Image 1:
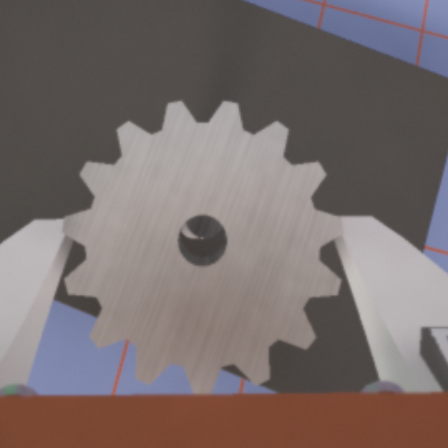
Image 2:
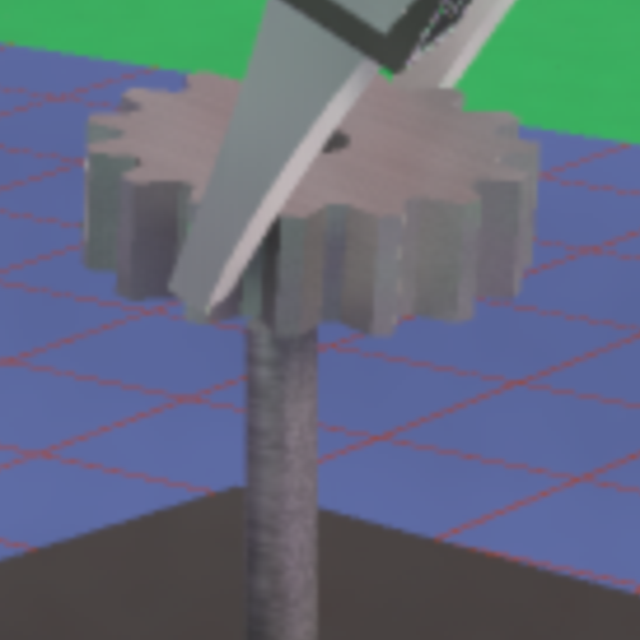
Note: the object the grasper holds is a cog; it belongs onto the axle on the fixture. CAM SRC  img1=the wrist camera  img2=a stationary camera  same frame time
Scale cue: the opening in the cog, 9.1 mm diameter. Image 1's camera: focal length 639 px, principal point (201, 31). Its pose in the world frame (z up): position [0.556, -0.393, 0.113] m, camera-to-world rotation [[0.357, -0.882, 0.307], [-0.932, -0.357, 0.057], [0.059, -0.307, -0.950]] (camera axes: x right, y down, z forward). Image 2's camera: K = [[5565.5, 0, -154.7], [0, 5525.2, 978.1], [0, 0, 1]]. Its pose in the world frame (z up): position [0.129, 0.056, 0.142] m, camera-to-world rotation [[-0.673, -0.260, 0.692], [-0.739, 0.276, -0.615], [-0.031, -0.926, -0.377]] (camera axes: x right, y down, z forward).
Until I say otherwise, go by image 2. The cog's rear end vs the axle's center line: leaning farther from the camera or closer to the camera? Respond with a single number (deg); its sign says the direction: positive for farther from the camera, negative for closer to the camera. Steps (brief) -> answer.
If it were straight, the cog would be seen about 75° from end-on
It's seen about 70° from end-on
Its rear end leans 75 - 70 = 5° closer to the camera, so its leading end points farther from the camera
=> -5

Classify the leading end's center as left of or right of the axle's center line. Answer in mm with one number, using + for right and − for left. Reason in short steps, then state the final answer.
Leading end at (304, 255), axle at (281, 324)
Gap along the axis ≈ 8.7 mm
Pushed straight on, it lands at (304, 328)
Its miss has a component of 23.5 px right
Scale that way ≈ 8.65 px/mm
Offset = 23.5 / 8.65 = 2.7 mm
=> 2.7

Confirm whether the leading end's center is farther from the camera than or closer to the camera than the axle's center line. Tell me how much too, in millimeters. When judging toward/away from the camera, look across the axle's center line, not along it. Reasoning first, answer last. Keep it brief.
Leading end at (304, 255), axle at (281, 324)
Gap along the axis ≈ 8.7 mm
Pushed straight on, it lands at (304, 328)
Its miss has a component of 4.9 px closer to the camera
Scale that way ≈ 2.31 px/mm
Offset = 4.9 / 2.31 = 2.1 mm
=> Closer, 2.1 mm
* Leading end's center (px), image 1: (203, 233)
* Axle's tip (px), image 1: (204, 218)
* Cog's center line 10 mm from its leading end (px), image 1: (202, 238)
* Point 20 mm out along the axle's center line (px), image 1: (211, 215)
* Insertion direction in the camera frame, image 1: [-0.06, 0.31, 0.95]
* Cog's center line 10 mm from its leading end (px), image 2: (309, 173)
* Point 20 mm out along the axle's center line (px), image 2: (281, 156)
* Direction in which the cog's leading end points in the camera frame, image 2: [-0.02, 0.88, 0.47]
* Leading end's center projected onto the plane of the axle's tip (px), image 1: (200, 234)
